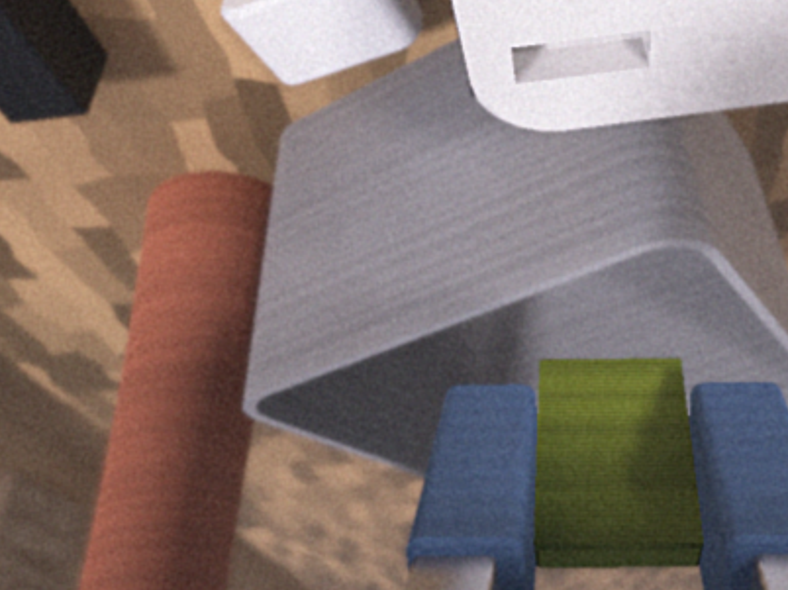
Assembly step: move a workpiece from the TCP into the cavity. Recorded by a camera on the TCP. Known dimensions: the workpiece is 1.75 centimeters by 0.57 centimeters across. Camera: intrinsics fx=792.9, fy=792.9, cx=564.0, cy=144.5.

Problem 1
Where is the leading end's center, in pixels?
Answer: [609, 369]
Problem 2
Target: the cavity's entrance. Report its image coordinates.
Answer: [581, 57]
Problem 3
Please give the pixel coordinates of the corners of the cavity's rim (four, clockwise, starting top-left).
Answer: [509, 47], [651, 30], [649, 67], [515, 84]
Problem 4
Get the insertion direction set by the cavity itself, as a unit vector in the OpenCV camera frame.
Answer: [-0.12, -0.77, 0.63]
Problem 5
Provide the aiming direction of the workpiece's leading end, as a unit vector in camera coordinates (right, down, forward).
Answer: [0.00, -0.67, 0.74]
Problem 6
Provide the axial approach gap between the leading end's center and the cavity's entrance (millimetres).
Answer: 36.0 mm
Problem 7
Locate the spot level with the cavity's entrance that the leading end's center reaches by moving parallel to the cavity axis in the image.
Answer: [574, 148]
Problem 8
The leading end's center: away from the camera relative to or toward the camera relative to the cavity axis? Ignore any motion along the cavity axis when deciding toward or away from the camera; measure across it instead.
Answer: Away
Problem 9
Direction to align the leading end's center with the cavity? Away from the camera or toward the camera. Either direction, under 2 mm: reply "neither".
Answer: Toward
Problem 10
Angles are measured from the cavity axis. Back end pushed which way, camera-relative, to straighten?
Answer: Away from the camera.
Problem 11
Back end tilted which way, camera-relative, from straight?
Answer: Toward the camera.
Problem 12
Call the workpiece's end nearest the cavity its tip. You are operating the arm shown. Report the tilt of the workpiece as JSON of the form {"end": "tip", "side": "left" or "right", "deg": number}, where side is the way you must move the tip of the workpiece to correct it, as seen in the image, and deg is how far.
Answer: {"end": "tip", "side": "left", "deg": 6}
